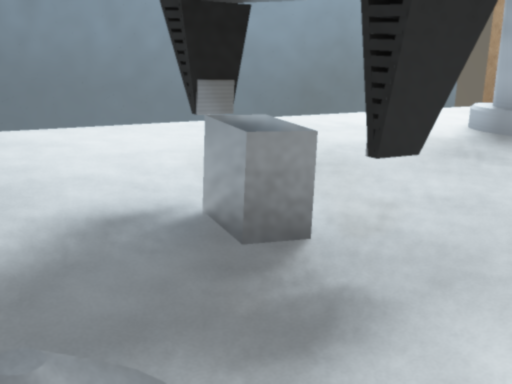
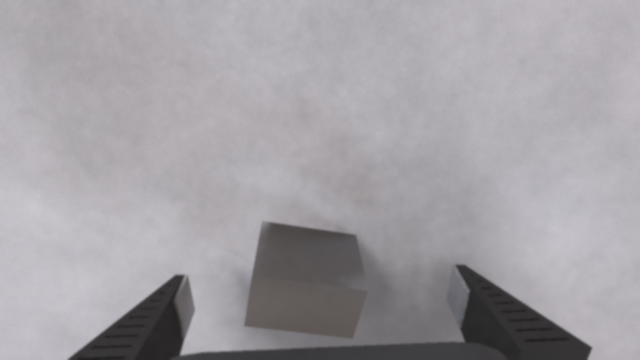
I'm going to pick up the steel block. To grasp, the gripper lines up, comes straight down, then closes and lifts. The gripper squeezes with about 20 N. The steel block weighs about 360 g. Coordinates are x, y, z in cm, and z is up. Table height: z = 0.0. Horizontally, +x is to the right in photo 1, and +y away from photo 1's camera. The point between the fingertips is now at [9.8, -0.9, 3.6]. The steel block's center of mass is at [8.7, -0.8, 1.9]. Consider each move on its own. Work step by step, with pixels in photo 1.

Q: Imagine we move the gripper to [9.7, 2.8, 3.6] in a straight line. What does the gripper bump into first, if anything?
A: Path of the gripper's tip: [286, 130] to [278, 118]
Height above the table: 3.6 cm to 3.6 cm
Nothing is in the way.
Answer: Nothing

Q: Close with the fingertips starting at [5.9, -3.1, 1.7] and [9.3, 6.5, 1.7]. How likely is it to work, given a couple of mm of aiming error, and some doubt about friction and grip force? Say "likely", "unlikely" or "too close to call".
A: Open fingertips: [172, 191] and [267, 149]
Their height above the table: 1.7 cm
Way in: clear.
The fingers overlap it by 2.2 cm from their tips.
They meet a corner or a slope.
That's too steep for friction to hold.
Answer: unlikely

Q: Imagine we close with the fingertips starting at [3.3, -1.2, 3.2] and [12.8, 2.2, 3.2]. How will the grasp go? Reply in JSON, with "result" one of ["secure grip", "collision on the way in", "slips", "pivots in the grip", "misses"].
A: Open fingertips: [105, 134] and [355, 132]
Their height above the table: 3.2 cm
Way in: clear.
The fingers overlap it by 0.6 cm from their tips.
Width at the pads: 2.6 cm
Once gripped, the pads press on it head-on.
Weight: about 360 g
Center of mass: [255, 174], 1.6 cm horizontally from the middle of where it's gripped
The pads can hold that.
Answer: {"result": "secure grip"}
